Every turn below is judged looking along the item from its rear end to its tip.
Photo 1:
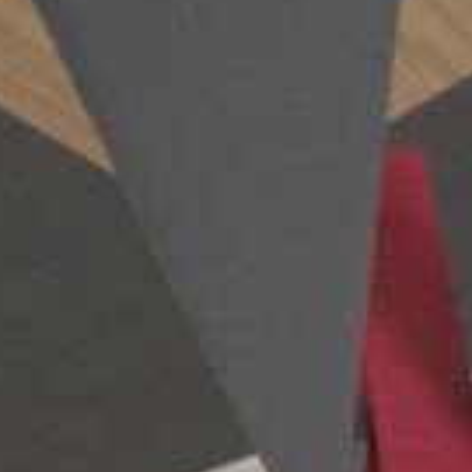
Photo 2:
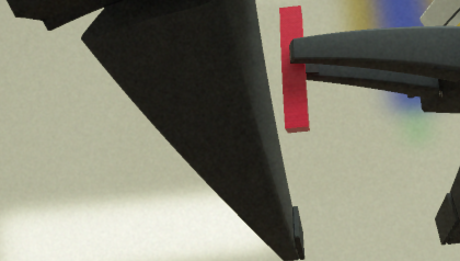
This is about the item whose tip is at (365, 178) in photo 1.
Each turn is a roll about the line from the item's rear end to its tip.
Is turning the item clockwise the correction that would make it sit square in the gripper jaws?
no
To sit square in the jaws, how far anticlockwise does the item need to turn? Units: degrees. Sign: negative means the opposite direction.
+12
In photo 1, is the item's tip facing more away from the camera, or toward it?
away
